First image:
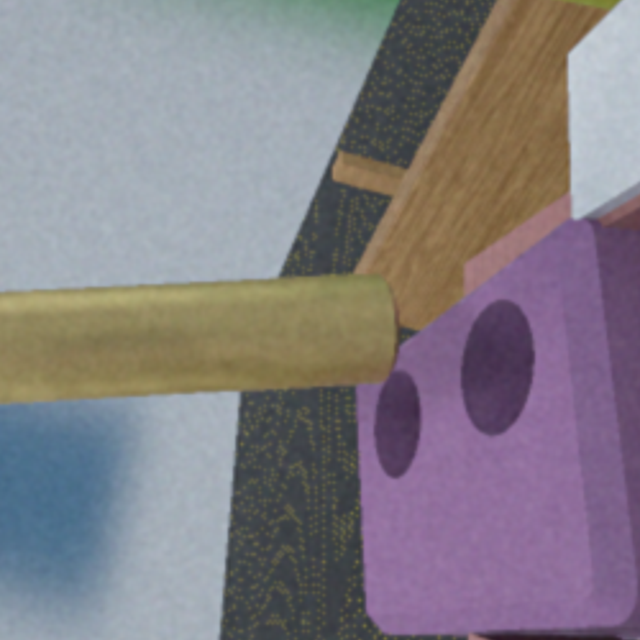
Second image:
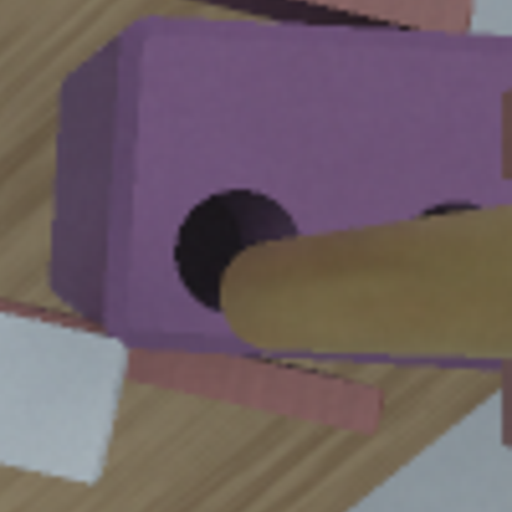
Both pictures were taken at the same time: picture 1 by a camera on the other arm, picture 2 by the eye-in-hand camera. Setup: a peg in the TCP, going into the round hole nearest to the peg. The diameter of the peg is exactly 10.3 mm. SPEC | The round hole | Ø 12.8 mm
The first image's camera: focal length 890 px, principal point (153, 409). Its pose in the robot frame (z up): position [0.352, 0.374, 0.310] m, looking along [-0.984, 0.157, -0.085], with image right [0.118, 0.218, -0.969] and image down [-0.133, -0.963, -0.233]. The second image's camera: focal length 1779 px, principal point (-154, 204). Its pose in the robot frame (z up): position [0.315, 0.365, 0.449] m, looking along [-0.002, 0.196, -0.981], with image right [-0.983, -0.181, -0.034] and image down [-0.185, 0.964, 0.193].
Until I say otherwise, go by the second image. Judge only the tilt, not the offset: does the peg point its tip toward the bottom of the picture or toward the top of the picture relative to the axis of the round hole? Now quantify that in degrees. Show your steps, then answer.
Tip at (271, 296)
30 mm back along its center line: (396, 288)
If it were straight, that would be at (346, 318)
The difference has a component of 29.4 px toward the top of the picture
At about 12.79 px/mm, that's 29.4 / 12.79 = 2.3 mm
Its back end leans asin(2.3 / 30) = 4° that way, so its tip points toward the bottom of the picture
So: 4 degrees down

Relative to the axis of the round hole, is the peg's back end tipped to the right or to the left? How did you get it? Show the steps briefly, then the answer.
Tip at (271, 296)
30 mm back along its center line: (396, 288)
If it were straight, that would be at (346, 318)
The difference has a component of 50.9 px to the right
At about 12.94 px/mm, that's 50.9 / 12.94 = 3.9 mm
Its back end leans asin(3.9 / 30) = 7° that way, so its tip points to the left
So: right

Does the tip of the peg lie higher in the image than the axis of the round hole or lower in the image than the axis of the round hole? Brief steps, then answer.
Tip at (271, 296), round hole at (238, 252)
Gap along the axis ≈ 10.0 mm
Pushed straight in, it lands at (251, 290)
Its miss has a component of 37.6 px toward the bottom of the picture
Scale that way ≈ 9.94 px/mm
Offset = 37.6 / 9.94 = 3.8 mm
So: lower
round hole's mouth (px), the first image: (495, 367)
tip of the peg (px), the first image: (384, 328)
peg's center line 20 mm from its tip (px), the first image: (172, 339)
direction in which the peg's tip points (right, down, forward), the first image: [1.00, -0.06, 0.05]
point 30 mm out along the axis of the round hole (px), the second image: (302, 264)
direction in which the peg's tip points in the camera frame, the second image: [-0.09, 0.07, 0.99]
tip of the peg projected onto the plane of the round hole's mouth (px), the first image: (483, 335)

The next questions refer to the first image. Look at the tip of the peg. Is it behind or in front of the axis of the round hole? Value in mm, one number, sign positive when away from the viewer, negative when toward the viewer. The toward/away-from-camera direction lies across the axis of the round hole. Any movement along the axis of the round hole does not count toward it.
2.7

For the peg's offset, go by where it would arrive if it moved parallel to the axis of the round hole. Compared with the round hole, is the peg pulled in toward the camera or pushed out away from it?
Pushed out
